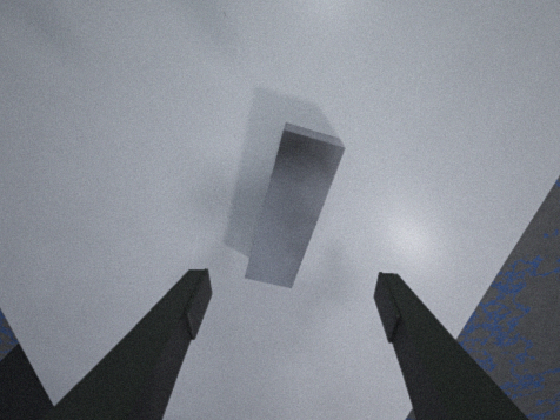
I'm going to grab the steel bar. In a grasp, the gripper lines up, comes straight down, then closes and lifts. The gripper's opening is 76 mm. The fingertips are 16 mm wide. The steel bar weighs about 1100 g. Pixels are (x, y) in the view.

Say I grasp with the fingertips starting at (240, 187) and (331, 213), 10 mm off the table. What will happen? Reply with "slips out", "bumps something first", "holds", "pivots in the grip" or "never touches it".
holds
